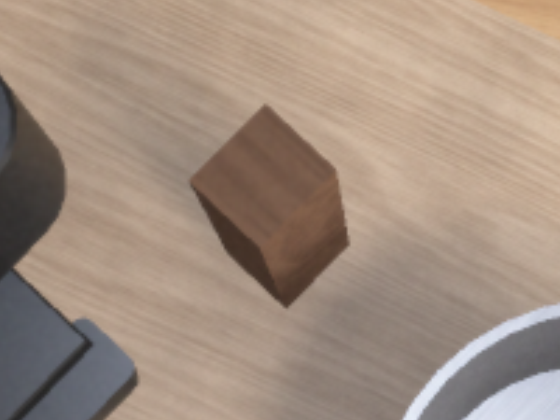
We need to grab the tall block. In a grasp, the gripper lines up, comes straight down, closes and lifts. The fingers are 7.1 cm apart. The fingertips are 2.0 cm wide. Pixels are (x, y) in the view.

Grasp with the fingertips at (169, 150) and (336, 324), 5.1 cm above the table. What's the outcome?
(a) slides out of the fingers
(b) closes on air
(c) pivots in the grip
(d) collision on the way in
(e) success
e
